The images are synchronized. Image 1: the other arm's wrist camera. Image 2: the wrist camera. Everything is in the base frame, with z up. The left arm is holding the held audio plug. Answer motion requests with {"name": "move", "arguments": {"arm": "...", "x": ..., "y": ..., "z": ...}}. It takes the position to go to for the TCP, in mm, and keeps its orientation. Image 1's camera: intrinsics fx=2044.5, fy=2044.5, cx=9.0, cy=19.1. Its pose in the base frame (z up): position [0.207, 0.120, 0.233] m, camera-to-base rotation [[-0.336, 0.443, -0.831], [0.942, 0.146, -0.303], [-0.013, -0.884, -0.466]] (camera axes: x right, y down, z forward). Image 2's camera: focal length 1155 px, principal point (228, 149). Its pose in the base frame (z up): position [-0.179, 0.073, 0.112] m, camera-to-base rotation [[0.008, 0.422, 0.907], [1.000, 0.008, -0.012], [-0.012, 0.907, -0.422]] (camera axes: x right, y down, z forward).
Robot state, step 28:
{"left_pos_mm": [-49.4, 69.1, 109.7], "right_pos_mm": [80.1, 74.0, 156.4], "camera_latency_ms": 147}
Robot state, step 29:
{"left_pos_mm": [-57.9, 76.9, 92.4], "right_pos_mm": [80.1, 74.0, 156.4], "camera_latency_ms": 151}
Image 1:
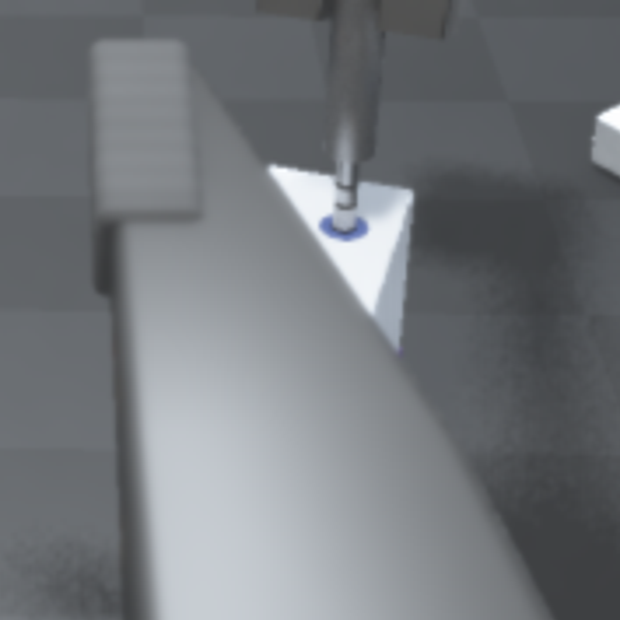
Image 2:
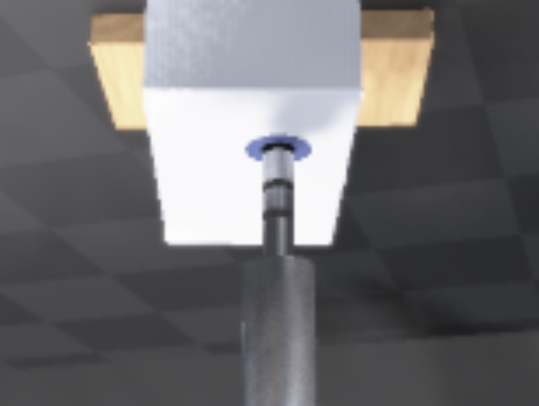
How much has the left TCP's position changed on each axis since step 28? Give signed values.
[-8.5, 7.8, -17.3]

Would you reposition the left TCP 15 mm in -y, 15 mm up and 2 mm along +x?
{"name": "move", "arguments": {"arm": "left", "x": -55.9, "y": 61.9, "z": 107.4}}
